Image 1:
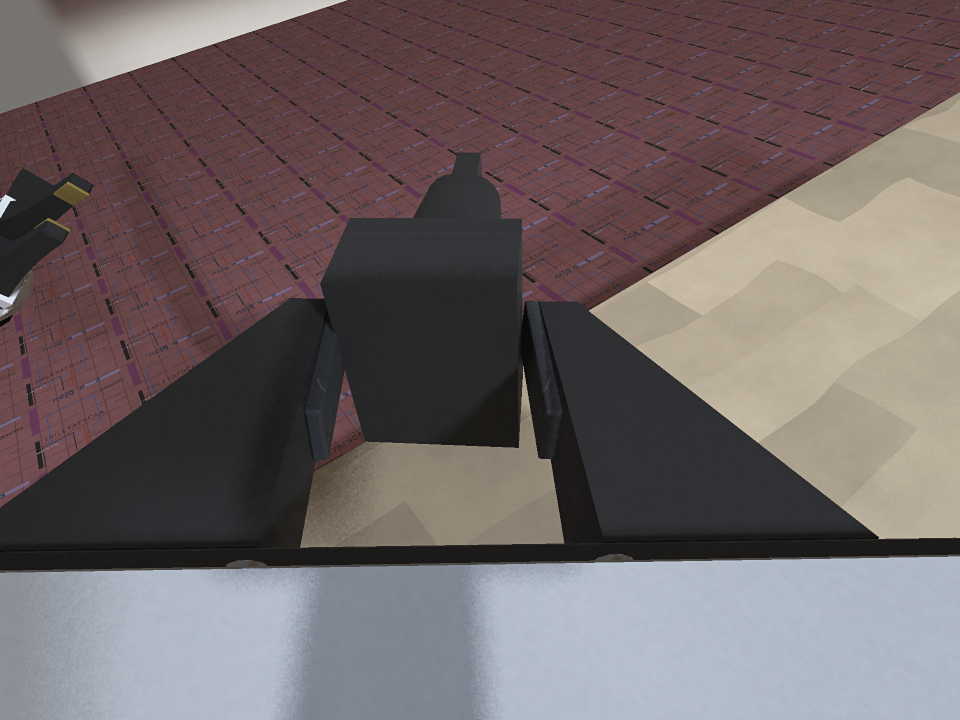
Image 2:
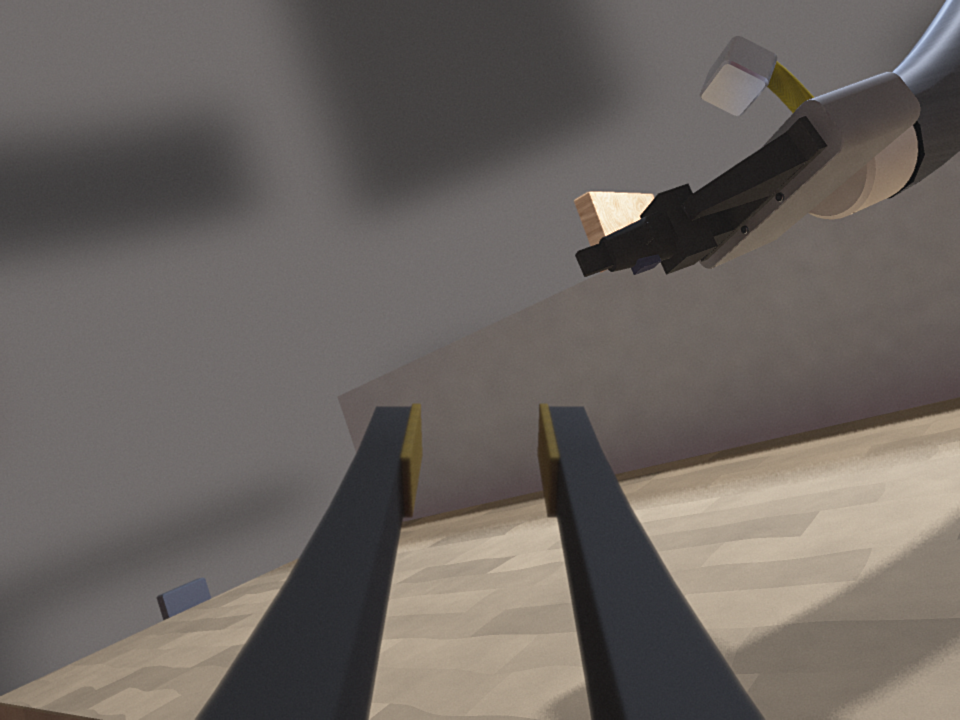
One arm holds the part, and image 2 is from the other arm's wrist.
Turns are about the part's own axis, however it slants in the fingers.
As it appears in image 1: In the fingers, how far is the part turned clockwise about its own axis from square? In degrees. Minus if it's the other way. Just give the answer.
-6
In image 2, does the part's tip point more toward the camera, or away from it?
toward
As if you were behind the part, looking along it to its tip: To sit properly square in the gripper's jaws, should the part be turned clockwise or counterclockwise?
clockwise
